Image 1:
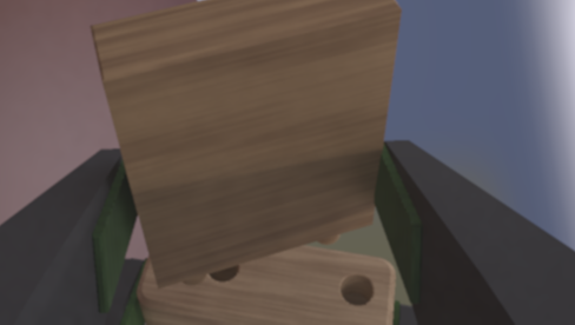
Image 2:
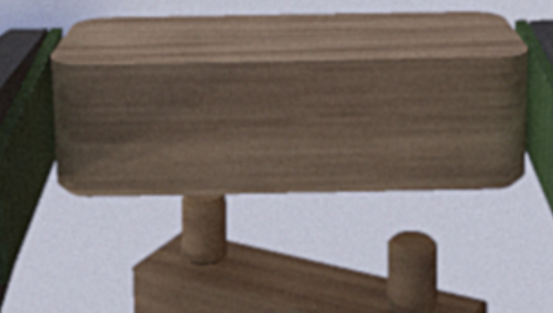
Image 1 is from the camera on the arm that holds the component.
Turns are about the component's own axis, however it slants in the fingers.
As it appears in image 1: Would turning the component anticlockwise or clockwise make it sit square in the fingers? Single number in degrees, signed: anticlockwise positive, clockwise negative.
-16

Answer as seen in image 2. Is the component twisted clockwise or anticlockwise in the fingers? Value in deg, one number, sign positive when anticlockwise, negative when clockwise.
-16
